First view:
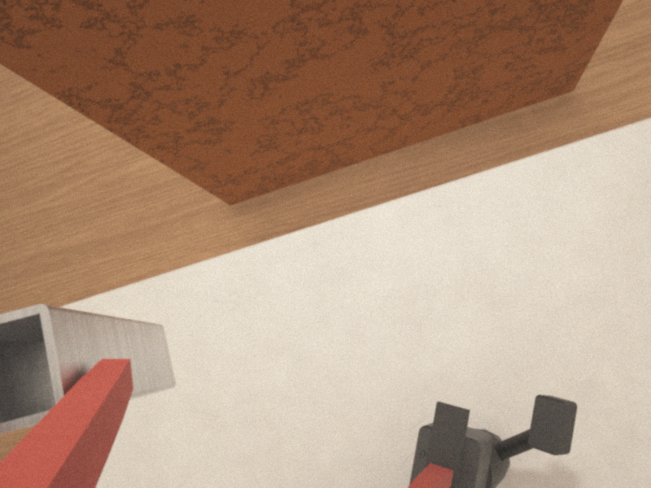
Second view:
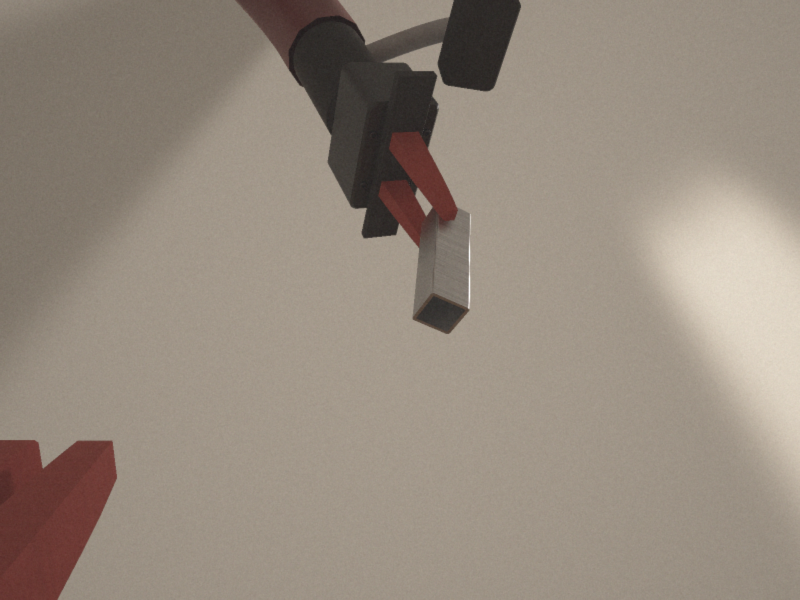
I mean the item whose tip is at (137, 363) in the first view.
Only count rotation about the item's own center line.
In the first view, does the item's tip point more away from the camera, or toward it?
away

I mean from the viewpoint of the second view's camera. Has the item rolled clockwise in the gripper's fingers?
yes

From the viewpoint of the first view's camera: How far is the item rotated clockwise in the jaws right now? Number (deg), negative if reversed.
-16

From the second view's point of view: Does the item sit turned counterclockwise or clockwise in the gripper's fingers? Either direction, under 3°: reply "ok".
clockwise

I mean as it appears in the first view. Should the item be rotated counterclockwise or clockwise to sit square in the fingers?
clockwise
